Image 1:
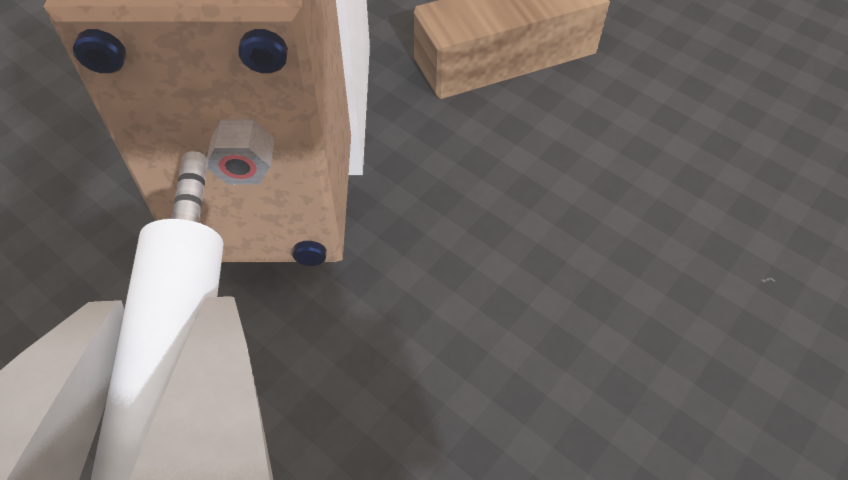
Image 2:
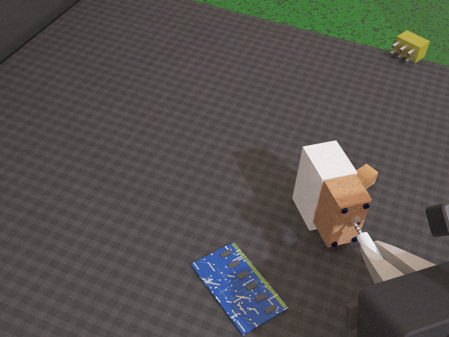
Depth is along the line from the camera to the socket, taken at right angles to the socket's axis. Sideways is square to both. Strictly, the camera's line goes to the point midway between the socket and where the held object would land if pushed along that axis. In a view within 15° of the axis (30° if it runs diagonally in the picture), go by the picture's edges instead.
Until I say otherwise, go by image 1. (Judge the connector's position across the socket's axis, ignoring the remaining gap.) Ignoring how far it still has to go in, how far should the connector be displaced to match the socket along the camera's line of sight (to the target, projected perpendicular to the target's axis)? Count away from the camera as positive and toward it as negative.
+1.8 mm
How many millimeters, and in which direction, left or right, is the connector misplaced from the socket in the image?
5.9 mm, left
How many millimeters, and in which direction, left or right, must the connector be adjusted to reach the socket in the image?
5.9 mm, right
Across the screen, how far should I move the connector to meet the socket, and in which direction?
5.9 mm to the right
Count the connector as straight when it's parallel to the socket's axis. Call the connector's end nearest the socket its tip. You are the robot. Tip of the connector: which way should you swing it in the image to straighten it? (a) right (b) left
a
